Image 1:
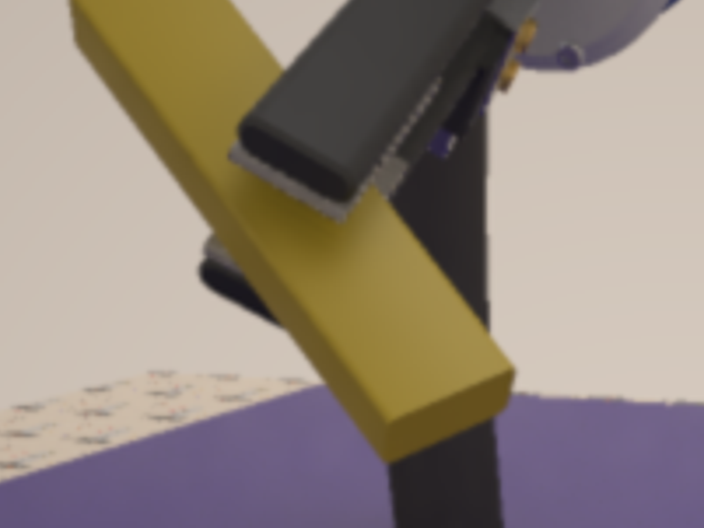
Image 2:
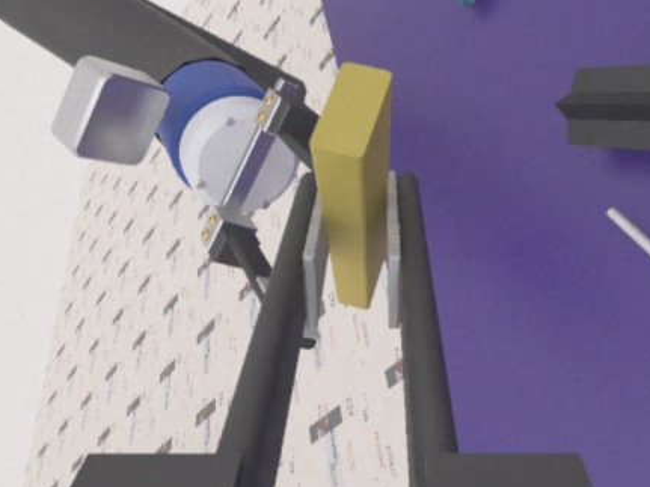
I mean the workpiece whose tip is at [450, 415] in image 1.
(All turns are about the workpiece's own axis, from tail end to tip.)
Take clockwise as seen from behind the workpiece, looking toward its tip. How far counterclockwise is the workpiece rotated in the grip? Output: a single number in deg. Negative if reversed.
-16
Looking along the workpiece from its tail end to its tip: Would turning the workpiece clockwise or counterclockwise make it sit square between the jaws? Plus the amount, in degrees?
16 deg counterclockwise
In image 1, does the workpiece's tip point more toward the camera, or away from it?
toward
